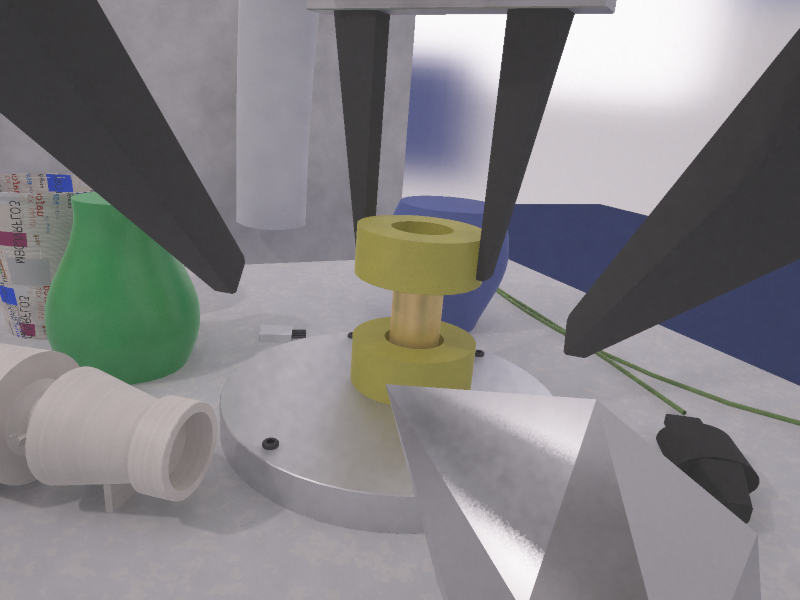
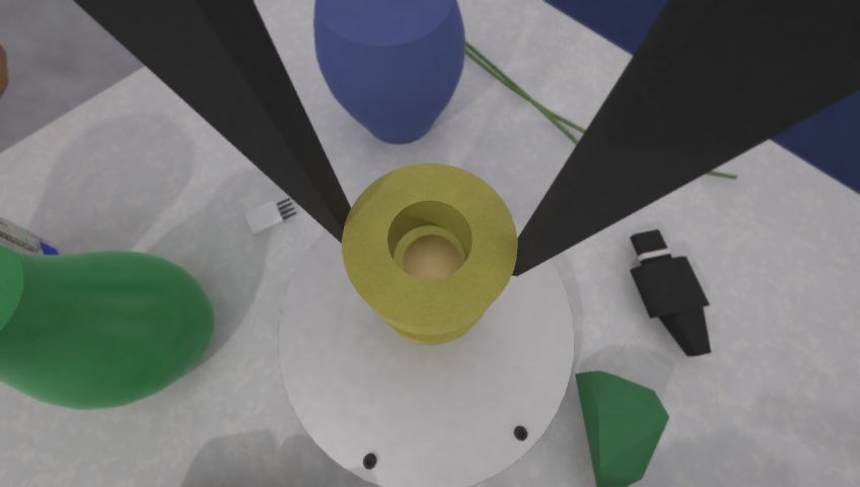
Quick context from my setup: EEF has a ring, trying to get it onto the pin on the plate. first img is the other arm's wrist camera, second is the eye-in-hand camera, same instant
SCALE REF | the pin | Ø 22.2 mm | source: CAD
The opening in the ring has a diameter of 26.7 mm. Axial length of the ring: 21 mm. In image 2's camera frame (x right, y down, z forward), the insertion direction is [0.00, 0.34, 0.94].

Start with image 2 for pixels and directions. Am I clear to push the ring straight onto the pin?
Yes. It's lined up and straight, so guide it straight on.
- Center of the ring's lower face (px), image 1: [417, 275]
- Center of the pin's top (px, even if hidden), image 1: [419, 282]
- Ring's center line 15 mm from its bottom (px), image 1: [421, 241]
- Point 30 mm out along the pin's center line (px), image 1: [425, 214]
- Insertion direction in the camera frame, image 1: [-0.08, 0.95, 0.31]
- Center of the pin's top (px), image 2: [431, 261]
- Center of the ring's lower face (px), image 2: [429, 258]
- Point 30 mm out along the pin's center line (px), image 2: [432, 231]
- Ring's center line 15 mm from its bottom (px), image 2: [429, 244]
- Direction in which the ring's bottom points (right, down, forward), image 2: [-0.01, 0.34, 0.94]
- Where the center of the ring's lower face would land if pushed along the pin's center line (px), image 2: [429, 261]
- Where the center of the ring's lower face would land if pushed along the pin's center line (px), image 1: [417, 282]
